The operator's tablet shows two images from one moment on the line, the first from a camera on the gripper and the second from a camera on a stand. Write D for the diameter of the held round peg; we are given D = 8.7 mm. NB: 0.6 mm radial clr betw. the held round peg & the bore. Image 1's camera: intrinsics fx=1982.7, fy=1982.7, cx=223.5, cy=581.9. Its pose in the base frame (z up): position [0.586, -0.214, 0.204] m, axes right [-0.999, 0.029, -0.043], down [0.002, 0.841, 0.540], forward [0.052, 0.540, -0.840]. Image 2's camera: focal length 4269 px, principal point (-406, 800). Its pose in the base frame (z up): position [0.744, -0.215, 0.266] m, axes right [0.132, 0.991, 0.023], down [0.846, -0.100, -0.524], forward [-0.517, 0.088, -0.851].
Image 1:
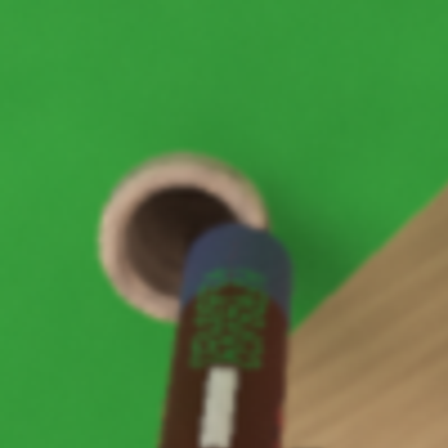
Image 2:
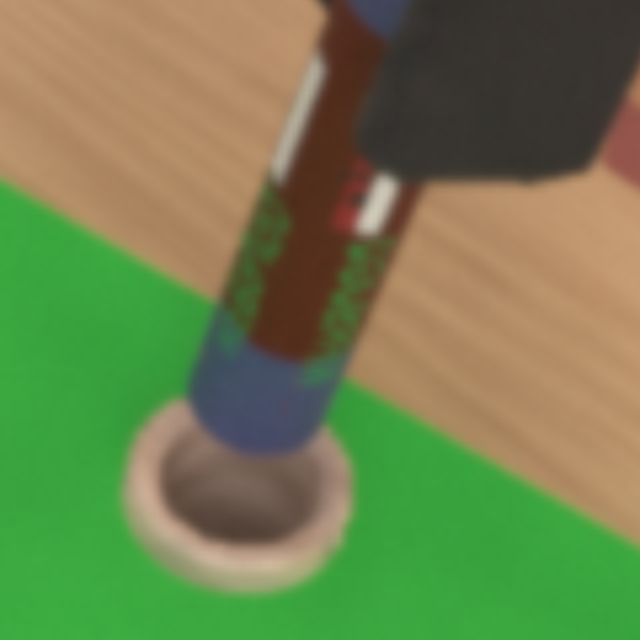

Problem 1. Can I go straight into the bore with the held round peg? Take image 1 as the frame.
Not yet. Tilt the held round peg's tail end 5° nearer to the camera, pivoting on its tip. Shift the held round peg 5 mm to the left and 1 mm nearer to the camera. Then push it straight in.
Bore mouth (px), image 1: (184, 247)
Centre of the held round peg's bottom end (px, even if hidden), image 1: (239, 266)
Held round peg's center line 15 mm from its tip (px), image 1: (229, 363)
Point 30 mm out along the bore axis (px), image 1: (157, 423)
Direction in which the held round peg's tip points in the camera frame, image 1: [0.06, -0.61, 0.79]
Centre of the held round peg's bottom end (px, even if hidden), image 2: (252, 409)
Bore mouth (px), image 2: (241, 474)
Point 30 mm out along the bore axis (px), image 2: (324, 153)
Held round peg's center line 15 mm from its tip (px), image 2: (313, 257)
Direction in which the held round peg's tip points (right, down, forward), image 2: [-0.11, 0.51, 0.85]
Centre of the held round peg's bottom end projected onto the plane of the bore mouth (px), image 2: (250, 414)
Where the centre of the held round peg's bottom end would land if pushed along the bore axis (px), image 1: (240, 264)
